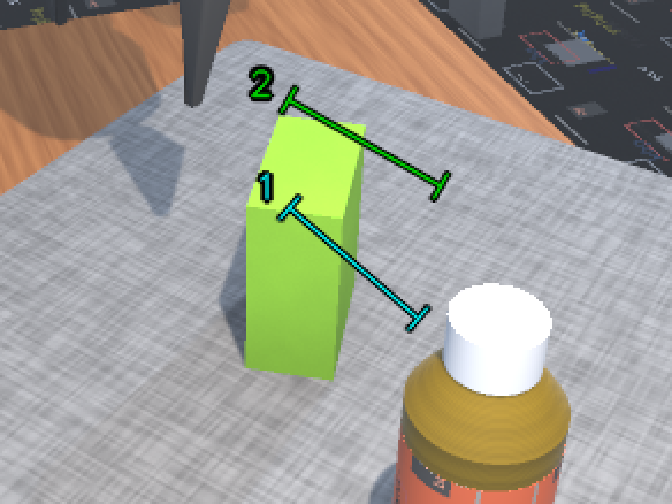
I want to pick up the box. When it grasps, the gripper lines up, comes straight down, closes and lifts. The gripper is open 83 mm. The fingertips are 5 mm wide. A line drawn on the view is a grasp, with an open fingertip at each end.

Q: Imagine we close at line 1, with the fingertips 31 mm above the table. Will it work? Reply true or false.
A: false
